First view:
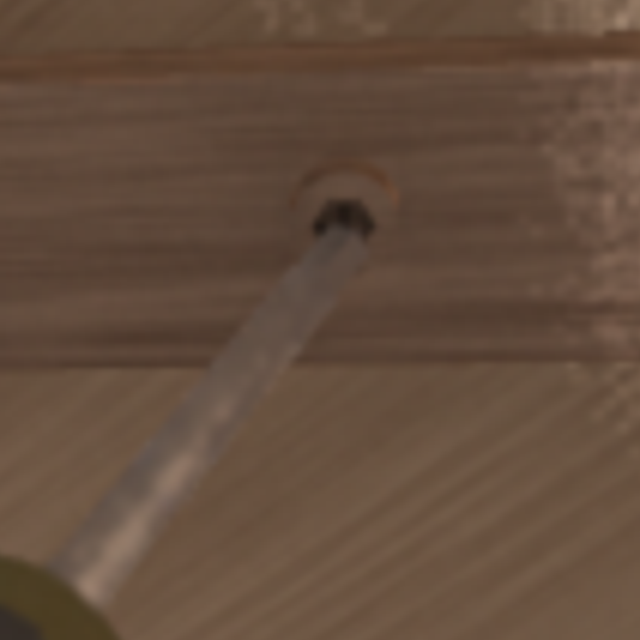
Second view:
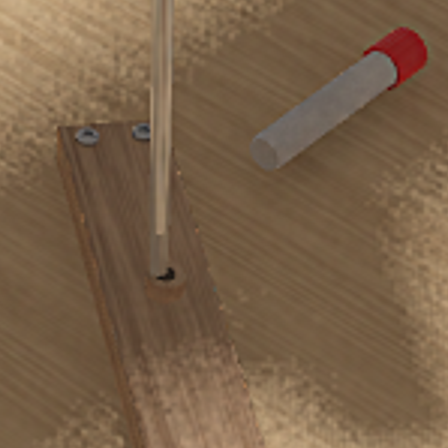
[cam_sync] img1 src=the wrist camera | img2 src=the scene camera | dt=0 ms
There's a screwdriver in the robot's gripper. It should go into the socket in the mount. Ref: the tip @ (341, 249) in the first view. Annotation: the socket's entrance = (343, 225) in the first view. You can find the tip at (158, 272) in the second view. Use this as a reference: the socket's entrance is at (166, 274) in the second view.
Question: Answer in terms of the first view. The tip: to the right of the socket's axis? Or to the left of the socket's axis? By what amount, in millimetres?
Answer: left, 0.1 mm

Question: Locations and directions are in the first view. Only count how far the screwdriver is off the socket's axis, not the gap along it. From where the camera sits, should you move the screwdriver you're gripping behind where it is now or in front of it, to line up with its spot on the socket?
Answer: In front

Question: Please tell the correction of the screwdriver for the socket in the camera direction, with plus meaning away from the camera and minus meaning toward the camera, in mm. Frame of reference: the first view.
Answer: -1.7 mm

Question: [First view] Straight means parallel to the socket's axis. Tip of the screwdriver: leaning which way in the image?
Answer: Right

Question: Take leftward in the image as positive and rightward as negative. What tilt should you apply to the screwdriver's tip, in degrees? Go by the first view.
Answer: 13°

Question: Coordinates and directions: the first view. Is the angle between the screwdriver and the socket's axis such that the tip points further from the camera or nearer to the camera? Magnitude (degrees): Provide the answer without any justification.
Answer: 0 degrees

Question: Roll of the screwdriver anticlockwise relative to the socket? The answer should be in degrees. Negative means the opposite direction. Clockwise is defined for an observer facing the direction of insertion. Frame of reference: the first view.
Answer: -5

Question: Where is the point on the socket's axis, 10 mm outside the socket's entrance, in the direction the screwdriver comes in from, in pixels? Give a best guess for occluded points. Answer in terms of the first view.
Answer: (343, 265)

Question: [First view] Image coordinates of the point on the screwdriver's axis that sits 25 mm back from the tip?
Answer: (257, 356)

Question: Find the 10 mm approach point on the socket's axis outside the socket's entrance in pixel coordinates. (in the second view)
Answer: (169, 237)

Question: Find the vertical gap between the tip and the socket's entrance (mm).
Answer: 0.5 mm

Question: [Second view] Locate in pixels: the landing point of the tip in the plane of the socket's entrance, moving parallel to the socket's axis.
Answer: (157, 274)

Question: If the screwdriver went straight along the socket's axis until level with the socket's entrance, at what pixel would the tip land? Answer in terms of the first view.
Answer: (341, 246)

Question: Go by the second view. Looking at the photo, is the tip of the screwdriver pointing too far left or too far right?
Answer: It's pointing too far right.

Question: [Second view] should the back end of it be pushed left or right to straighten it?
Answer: right
